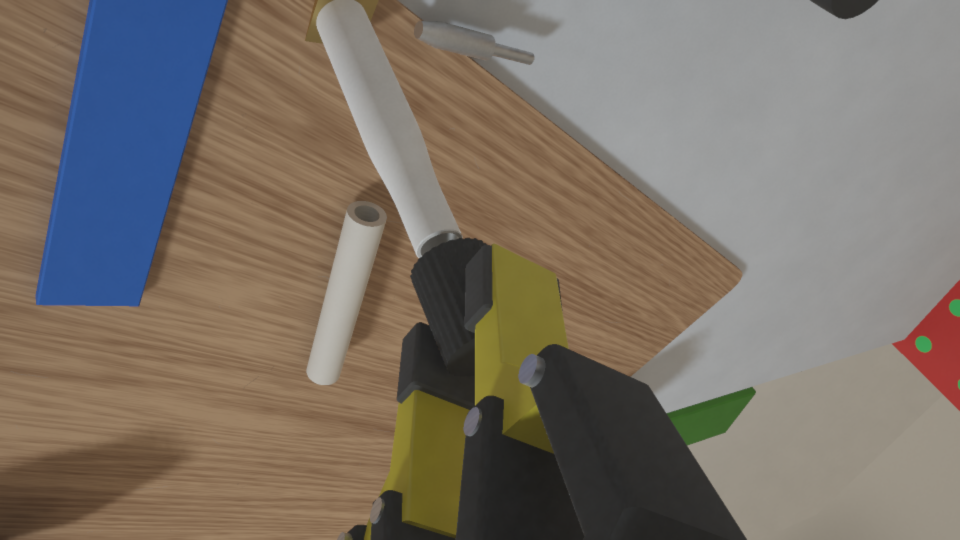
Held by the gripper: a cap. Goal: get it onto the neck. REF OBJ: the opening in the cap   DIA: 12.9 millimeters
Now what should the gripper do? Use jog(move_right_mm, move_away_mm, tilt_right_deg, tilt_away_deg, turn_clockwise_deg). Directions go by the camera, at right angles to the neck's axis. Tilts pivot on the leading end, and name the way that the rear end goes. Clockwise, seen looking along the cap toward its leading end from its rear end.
jog(-0.5, -0.5, 0, 0, 0)
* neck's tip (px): [439, 246]
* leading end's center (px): [450, 264]
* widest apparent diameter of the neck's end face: 50 px
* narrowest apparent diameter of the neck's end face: 27 px
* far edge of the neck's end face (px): [445, 258]
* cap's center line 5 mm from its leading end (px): [458, 282]
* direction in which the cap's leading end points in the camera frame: [-0.36, -0.79, 0.50]
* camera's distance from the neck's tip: 16.7 cm
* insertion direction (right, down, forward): [-0.36, -0.79, 0.50]
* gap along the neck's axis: 5 mm
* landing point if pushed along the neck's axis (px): [442, 246]
